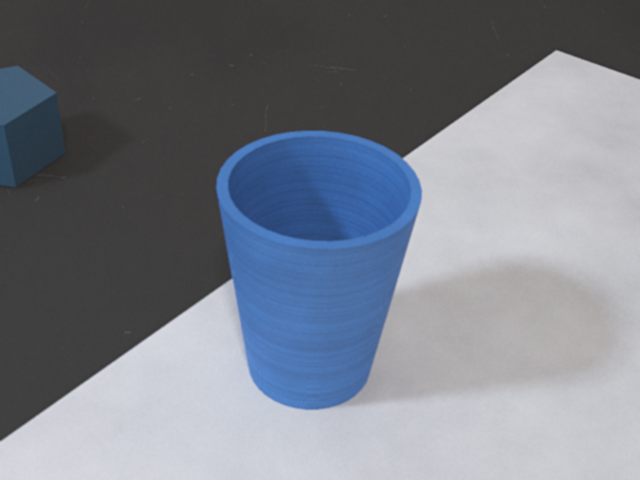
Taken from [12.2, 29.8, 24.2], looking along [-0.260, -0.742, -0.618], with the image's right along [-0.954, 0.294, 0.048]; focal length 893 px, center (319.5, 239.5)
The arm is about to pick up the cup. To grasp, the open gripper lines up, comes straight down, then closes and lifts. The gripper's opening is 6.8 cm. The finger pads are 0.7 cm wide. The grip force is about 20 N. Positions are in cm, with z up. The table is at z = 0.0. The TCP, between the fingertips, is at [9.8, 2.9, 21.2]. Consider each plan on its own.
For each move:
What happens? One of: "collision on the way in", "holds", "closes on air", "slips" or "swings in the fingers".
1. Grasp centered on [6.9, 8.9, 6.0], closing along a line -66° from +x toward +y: slips
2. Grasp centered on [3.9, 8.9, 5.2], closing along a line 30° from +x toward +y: holds
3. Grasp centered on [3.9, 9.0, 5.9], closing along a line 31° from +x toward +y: holds
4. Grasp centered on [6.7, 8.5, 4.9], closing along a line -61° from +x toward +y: slips
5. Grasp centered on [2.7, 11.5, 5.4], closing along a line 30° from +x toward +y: closes on air
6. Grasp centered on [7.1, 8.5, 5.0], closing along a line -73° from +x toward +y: slips
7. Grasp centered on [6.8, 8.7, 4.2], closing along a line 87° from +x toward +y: collision on the way in
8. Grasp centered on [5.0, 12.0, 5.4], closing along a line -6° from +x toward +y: closes on air
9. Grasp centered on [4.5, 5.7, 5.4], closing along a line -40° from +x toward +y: collision on the way in
